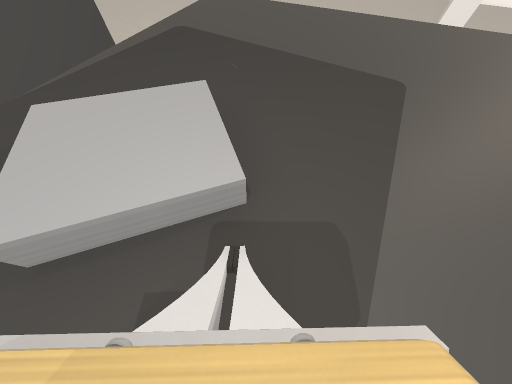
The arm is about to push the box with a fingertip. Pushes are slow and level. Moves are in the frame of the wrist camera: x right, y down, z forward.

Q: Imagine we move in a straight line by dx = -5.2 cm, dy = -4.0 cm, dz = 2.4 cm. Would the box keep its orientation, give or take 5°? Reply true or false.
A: true

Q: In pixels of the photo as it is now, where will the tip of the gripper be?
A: (155, 172)

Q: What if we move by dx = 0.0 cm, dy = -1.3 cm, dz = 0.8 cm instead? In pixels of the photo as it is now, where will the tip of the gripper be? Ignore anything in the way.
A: (236, 219)
